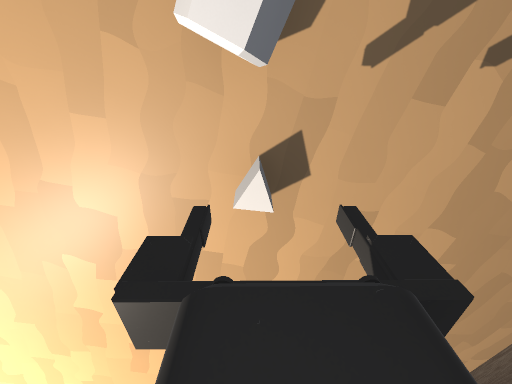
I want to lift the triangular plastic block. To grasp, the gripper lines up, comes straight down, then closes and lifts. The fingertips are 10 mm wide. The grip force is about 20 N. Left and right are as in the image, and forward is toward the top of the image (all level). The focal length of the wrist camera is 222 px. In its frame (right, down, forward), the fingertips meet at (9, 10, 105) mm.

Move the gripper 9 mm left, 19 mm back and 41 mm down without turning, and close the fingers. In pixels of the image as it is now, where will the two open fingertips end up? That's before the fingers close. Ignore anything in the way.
(210, 202) and (298, 202)

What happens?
The fingers miss it, and close on air.
